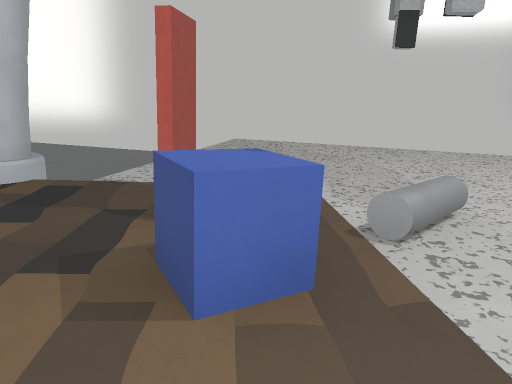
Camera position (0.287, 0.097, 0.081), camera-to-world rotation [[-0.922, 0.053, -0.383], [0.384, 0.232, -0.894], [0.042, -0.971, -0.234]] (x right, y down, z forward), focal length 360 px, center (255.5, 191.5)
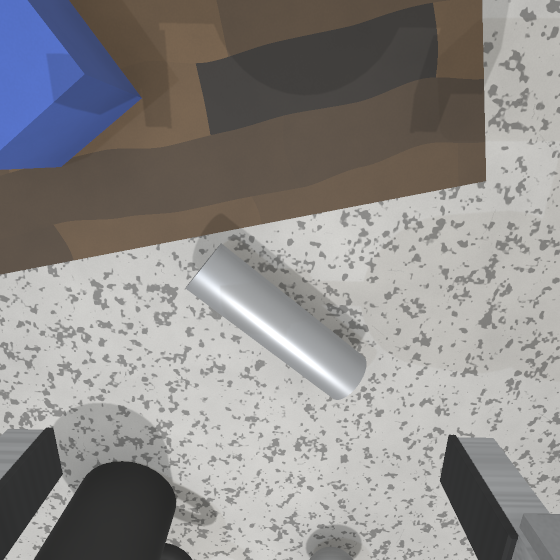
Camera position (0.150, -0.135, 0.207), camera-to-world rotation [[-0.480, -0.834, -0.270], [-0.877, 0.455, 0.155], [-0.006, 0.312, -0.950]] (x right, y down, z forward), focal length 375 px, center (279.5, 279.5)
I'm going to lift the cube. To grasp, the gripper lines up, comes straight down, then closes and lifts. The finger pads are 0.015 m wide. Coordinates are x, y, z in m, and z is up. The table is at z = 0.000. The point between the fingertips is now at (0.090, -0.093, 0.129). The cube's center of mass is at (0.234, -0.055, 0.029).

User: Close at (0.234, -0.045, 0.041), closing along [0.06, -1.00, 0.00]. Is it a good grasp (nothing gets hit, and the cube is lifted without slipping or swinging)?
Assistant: Yes.
